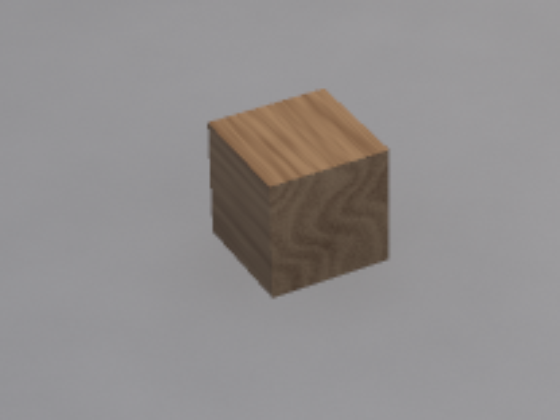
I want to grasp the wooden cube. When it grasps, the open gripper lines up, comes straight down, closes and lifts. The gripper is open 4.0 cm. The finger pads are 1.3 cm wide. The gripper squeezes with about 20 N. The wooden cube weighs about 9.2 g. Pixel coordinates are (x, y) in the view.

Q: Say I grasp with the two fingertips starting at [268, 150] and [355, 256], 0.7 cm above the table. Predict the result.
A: It's held firmly, and lifts cleanly.
